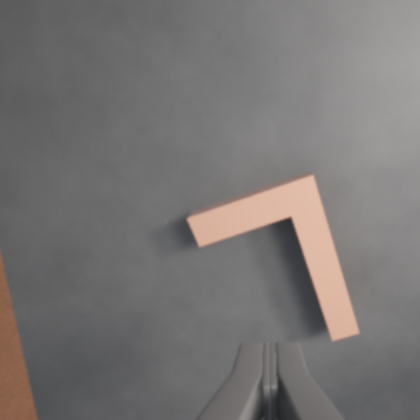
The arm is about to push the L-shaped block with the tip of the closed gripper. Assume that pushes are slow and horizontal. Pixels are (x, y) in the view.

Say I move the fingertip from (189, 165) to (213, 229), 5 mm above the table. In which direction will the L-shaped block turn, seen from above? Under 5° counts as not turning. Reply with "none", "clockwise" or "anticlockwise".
anticlockwise
